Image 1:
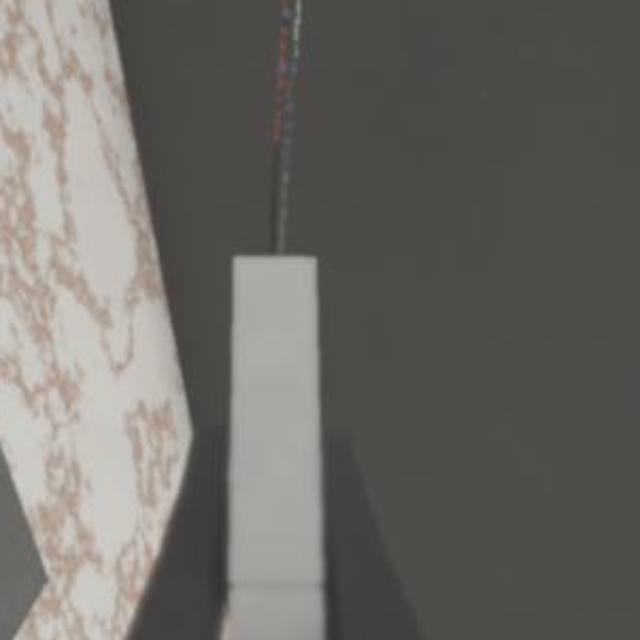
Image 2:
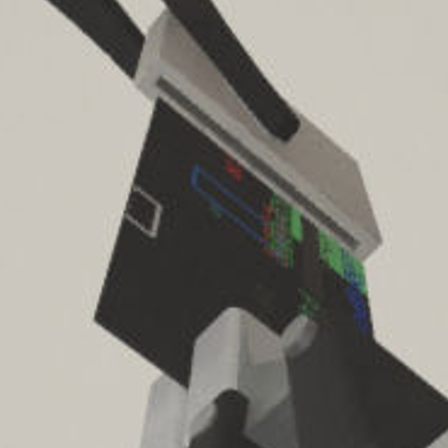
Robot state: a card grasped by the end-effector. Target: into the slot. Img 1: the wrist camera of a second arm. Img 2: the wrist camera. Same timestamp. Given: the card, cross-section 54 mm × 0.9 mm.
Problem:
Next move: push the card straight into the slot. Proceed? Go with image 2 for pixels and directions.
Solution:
No. Swing the card's rear end 2° to the right and 2° toward the viewer, pivoting on its leading end. Then push it straight in.
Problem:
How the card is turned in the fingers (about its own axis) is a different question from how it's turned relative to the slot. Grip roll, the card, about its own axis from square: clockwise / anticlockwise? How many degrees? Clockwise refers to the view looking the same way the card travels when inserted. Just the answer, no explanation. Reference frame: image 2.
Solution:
0°
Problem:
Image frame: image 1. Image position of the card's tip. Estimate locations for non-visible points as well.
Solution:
x=272, y=323
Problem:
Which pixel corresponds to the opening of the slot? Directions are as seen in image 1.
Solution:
x=272, y=390
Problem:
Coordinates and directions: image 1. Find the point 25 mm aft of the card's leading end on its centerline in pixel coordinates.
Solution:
x=281, y=176
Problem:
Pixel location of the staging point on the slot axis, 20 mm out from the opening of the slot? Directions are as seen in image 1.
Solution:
x=272, y=264
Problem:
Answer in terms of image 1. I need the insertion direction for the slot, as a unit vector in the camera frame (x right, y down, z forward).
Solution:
[0.02, 0.94, -0.34]
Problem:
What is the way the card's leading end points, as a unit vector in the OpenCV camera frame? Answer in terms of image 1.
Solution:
[-0.04, 0.94, -0.34]
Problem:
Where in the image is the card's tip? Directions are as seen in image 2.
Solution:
x=263, y=184
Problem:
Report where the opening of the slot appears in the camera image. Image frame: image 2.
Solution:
x=261, y=167
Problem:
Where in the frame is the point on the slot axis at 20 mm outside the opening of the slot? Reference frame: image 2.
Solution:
x=264, y=201
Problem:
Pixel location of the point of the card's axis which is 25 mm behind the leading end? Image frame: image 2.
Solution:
x=262, y=239
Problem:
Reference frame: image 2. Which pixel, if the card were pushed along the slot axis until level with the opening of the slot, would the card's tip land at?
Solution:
x=262, y=167
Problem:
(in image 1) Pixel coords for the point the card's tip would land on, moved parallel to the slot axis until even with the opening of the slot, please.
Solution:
x=272, y=390
